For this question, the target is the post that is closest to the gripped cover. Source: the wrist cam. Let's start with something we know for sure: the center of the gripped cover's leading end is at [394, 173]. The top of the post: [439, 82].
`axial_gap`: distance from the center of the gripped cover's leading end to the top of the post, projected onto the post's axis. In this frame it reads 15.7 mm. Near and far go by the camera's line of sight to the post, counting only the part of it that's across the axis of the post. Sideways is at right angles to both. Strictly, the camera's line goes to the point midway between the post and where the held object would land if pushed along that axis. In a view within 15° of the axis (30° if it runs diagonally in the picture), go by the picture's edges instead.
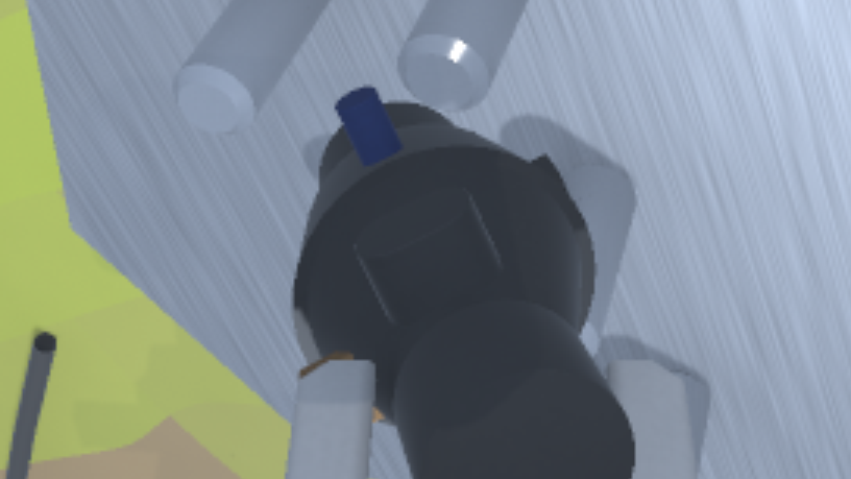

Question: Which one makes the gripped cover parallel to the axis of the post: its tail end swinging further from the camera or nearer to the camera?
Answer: further
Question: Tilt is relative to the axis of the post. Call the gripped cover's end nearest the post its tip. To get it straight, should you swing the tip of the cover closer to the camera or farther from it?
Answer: closer
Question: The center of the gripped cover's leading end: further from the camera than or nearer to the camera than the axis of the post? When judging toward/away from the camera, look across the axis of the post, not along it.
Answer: further
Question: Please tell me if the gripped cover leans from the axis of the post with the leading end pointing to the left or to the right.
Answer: left
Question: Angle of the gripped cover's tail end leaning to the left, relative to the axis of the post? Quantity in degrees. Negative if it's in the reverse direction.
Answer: -19
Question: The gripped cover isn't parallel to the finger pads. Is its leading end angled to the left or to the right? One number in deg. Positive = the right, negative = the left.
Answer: -14
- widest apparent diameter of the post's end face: 70 px
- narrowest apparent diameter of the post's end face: 51 px
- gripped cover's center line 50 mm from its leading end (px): [498, 403]
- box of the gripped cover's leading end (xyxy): [318, 101, 469, 243]
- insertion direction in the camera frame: [0.27, -0.56, 0.78]
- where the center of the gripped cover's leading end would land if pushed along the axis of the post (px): [434, 90]
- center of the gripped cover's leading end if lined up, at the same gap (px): [399, 164]
